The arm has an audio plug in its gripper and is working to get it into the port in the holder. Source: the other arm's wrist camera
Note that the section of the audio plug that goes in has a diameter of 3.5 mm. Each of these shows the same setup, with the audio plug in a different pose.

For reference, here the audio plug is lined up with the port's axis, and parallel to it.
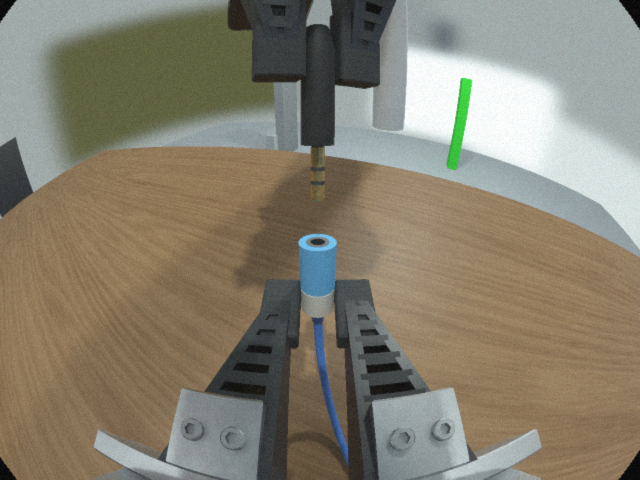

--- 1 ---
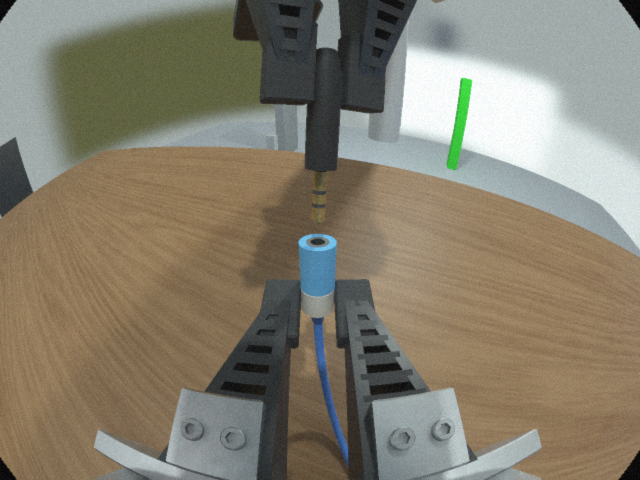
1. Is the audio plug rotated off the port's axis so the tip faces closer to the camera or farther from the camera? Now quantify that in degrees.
1.7 degrees closer

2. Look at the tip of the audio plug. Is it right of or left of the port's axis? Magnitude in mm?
0.1 mm right

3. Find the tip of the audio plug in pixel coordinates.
[318, 221]

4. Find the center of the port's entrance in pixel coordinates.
[317, 241]

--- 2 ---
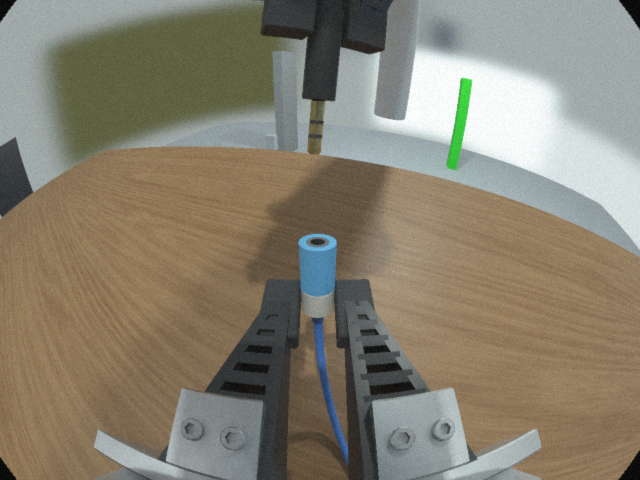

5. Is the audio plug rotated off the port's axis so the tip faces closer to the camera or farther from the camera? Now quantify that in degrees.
3.4 degrees farther

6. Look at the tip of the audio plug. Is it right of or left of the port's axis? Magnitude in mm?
0.9 mm left

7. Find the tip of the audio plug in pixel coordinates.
[313, 153]

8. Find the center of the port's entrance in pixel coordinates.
[317, 241]

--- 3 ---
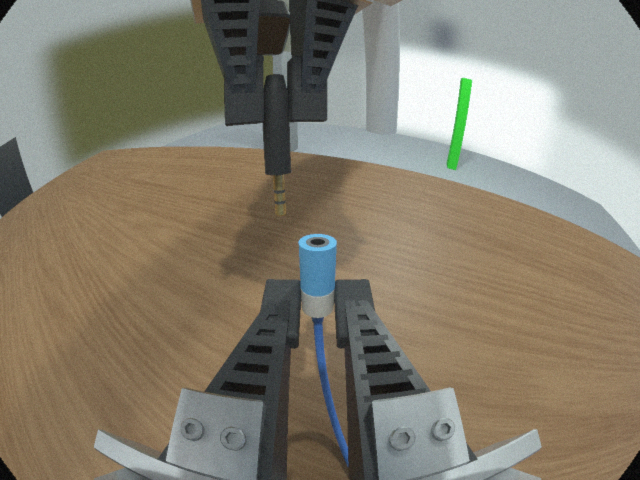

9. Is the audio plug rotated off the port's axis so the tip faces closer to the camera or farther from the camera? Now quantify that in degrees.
0.3 degrees closer

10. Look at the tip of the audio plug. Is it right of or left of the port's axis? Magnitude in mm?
10.7 mm left

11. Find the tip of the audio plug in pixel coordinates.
[281, 215]

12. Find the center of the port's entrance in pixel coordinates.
[317, 241]

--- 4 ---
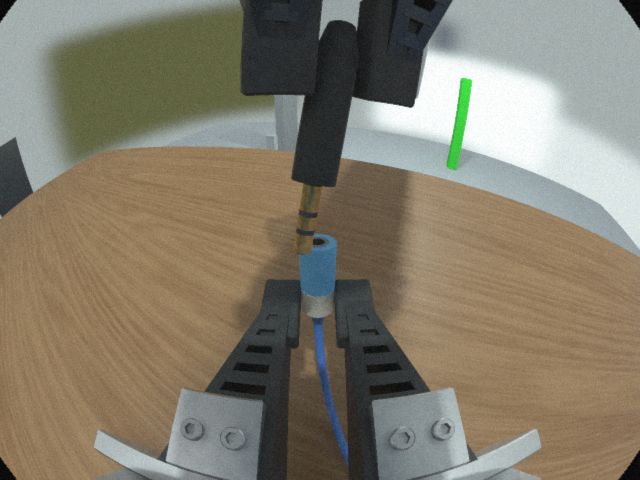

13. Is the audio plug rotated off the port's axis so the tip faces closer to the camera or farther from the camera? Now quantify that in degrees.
4.0 degrees closer

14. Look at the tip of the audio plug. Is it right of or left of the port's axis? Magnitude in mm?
3.6 mm left

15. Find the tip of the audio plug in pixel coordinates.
[302, 252]

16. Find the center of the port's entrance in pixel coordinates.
[317, 241]

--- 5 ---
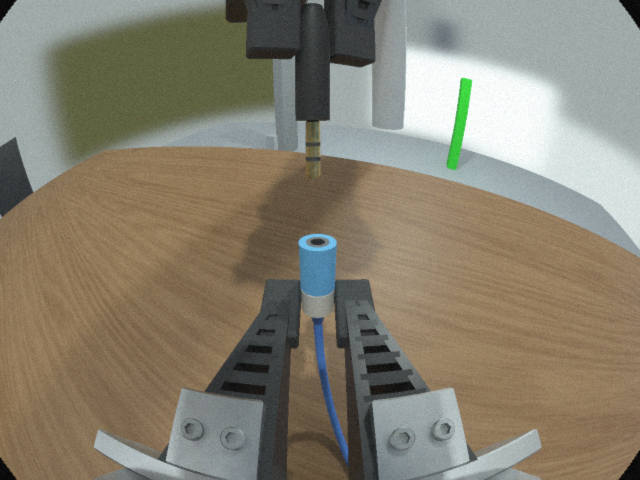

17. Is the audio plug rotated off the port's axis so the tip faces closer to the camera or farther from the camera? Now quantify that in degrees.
0.6 degrees closer

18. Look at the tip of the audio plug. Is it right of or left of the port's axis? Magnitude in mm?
1.1 mm left

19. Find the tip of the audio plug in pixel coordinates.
[313, 177]

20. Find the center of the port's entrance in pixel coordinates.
[317, 241]
